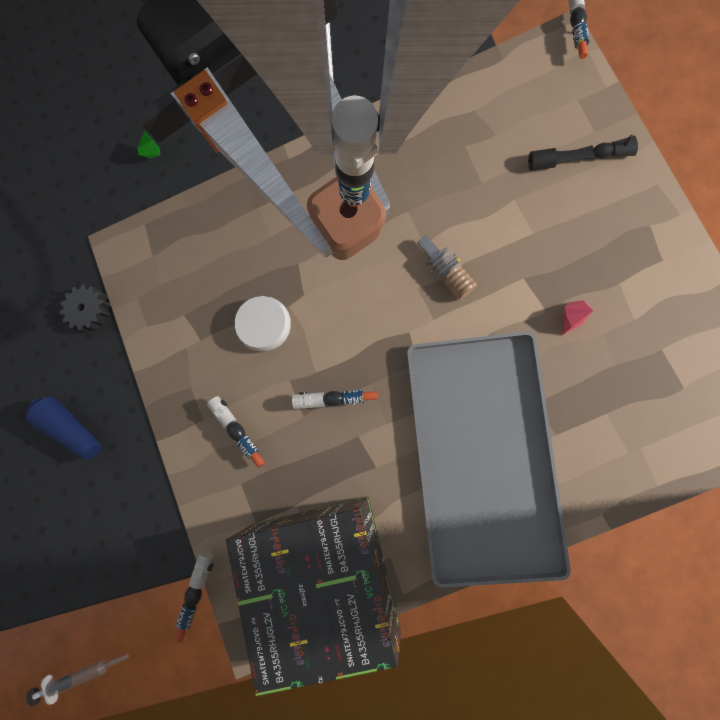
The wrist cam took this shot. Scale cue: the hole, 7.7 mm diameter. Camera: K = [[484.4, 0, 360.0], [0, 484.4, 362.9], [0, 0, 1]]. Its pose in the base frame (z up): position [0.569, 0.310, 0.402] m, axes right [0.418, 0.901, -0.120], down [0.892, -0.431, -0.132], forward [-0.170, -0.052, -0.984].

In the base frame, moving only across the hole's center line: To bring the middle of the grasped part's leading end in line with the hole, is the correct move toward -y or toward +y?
-y
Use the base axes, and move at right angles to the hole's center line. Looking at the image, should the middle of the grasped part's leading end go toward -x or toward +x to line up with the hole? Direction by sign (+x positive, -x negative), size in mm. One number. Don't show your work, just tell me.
0.1
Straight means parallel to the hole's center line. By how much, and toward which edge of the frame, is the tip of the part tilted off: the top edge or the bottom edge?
2° toward the bottom edge
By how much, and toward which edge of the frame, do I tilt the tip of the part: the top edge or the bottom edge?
2° toward the top edge
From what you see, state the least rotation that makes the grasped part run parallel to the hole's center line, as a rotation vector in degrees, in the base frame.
[0, 2, 0]
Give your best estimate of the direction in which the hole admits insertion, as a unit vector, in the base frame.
[-0.26, -0.04, -0.97]
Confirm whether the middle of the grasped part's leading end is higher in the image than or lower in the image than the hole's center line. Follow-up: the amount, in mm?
Higher, 1.2 mm
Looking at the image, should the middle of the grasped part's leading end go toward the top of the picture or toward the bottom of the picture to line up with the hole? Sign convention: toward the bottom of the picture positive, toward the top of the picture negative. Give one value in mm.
1.2
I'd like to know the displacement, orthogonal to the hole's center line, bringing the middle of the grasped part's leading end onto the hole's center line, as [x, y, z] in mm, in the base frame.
[0.1, -2.6, 0.1]
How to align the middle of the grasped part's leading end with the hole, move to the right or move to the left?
Left
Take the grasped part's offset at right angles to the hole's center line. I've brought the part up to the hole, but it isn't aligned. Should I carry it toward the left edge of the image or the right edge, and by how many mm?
The left edge, 2.3 mm
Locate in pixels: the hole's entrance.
[348, 208]
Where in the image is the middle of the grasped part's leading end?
[354, 198]
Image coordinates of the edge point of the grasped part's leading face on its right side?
[362, 198]
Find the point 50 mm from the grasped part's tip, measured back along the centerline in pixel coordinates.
[354, 148]
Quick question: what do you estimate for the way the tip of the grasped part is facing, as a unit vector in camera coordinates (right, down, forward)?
[-0.01, -0.04, 1.00]
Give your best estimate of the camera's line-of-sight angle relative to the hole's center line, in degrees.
13 deg
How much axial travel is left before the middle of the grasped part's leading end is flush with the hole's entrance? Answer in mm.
Can't tell exactly from nearly end-on: about 0 to 16 mm. A side view would settle it.
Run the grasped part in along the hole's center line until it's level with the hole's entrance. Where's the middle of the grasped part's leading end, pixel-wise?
[353, 205]
